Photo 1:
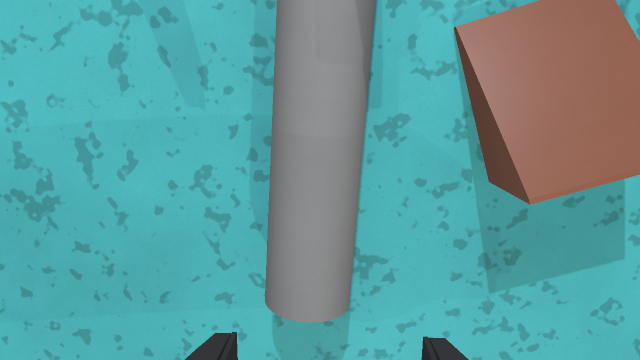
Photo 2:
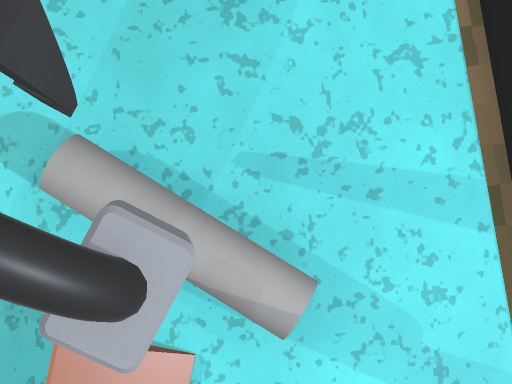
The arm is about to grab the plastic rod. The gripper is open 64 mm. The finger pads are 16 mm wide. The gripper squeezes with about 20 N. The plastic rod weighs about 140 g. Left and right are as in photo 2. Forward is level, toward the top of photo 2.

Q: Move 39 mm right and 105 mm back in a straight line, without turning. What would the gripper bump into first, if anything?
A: Nothing
